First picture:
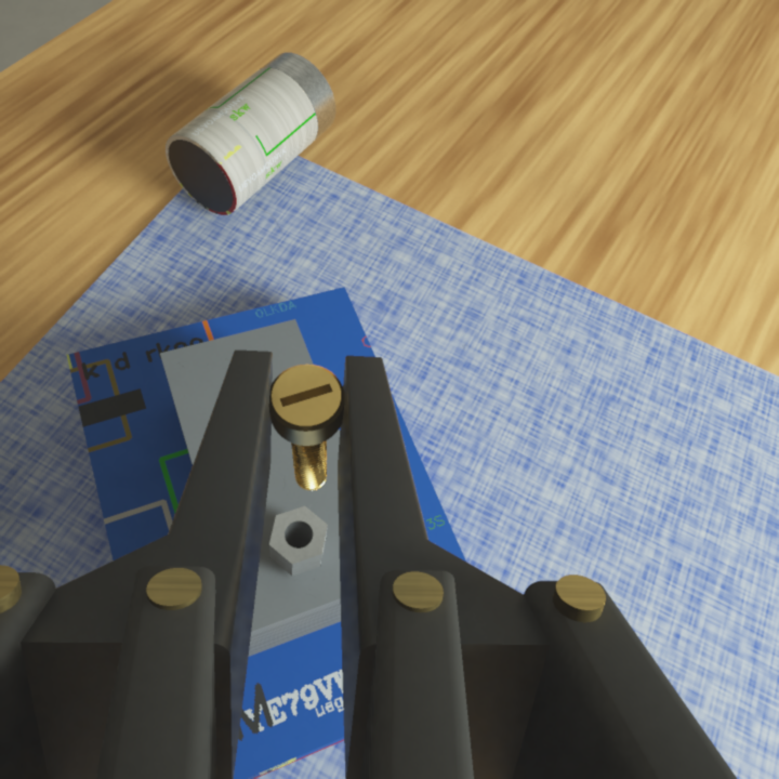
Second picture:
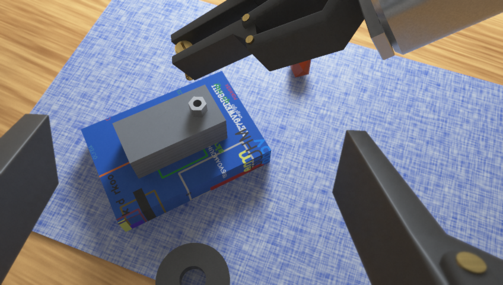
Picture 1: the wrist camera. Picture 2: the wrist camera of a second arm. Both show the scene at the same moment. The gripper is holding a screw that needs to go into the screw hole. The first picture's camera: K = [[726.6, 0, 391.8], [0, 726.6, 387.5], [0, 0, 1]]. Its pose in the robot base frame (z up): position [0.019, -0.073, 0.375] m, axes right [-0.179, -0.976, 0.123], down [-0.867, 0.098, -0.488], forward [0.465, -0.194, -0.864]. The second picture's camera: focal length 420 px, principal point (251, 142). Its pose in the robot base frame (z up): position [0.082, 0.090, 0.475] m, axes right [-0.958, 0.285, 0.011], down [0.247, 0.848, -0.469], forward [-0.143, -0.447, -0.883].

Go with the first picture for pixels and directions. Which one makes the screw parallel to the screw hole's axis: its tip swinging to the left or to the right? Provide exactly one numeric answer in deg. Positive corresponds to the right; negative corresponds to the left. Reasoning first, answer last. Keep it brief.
Tip at (310, 476)
30 mm back along its center line: (306, 399)
If it were straight, that would be at (316, 399)
The difference has a component of 9.3 px to the left
At about 6.71 px/mm, that's 9.3 / 6.71 = 1.4 mm
Its tail end leans asin(1.4 / 30) = 3° that way, so its tip points to the right
Answer: -3
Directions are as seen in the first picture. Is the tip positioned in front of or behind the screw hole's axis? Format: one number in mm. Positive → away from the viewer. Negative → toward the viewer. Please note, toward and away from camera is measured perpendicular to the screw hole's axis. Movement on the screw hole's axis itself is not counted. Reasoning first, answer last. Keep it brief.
The first picture: tip at (310, 476), screw hole at (298, 534)
The second picture: tip at (190, 77), screw hole at (197, 103)
Let g be the gap along the axis, d the offset away from the first picture's camera, and s the offset to the right in the first picture
s ≈ 1.8 mm
In the first picture it looks 10.6 mm out along the axis: 0.31 g + 0.95 d - 0.02 s = 10.6
In the second picture it looks 17.9 mm out along the axis: 0.56 g + 0.08 d + 0.83 s = 17.9
Solving: g = 29.1 mm, d = 1.7 mm
Answer: +1.7
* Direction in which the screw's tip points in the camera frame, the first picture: [-0.08, 0.49, 0.87]
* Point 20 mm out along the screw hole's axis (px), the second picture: (194, 87)
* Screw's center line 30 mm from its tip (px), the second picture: (184, 48)
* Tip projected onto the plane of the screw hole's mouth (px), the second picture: (194, 101)
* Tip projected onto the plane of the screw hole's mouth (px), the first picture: (307, 527)
